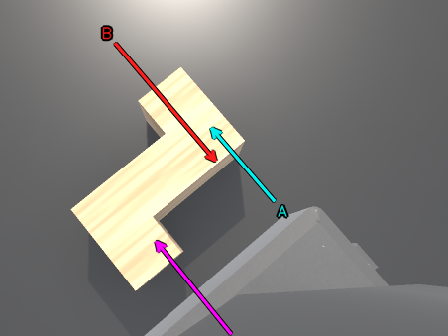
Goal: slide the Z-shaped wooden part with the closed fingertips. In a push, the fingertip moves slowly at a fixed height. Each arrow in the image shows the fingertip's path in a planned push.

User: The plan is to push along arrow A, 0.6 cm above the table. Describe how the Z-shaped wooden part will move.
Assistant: It slides, and turns counterclockwise by about 30° (seen from above).
